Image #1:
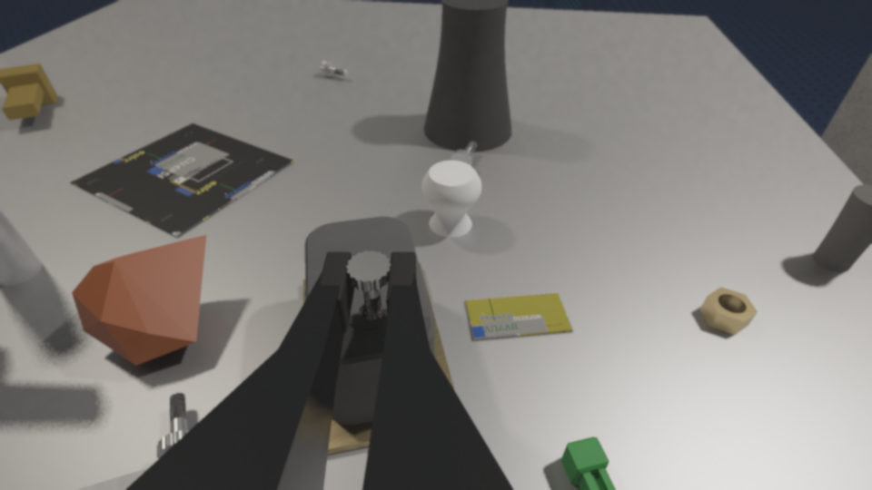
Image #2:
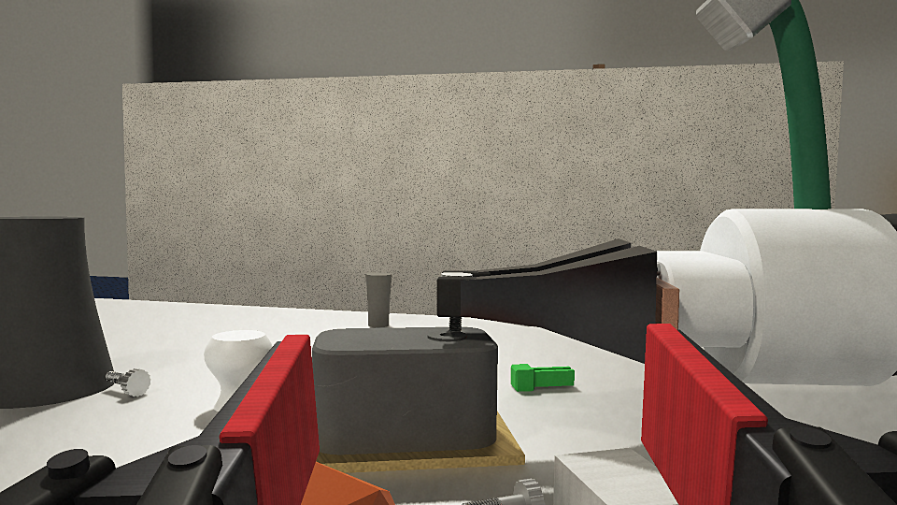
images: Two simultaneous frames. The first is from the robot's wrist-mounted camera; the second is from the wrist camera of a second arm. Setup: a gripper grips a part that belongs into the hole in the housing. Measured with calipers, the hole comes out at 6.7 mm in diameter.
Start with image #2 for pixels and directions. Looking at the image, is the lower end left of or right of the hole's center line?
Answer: right
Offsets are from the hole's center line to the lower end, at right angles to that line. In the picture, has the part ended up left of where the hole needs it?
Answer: No
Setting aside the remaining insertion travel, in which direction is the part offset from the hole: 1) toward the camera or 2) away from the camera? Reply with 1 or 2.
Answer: 2
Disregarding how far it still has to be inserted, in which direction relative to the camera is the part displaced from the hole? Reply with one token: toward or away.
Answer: away
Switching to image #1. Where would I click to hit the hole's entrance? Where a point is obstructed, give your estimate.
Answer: [367, 309]
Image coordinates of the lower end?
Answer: [374, 314]
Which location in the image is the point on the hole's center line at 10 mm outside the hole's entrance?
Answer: [365, 291]
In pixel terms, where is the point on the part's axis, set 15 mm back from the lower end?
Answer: [371, 286]
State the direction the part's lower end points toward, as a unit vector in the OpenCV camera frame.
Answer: [-0.01, 0.73, 0.68]
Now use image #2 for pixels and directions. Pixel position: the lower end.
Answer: [455, 330]
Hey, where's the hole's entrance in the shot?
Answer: [447, 334]
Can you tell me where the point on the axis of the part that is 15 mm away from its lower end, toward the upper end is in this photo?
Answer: [456, 297]
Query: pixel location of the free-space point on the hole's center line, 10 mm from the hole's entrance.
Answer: [447, 312]
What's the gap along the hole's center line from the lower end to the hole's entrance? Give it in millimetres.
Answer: 1.2 mm
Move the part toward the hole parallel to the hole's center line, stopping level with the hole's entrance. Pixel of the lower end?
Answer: [455, 333]
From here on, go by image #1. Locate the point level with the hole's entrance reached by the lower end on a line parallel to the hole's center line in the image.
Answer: [374, 316]
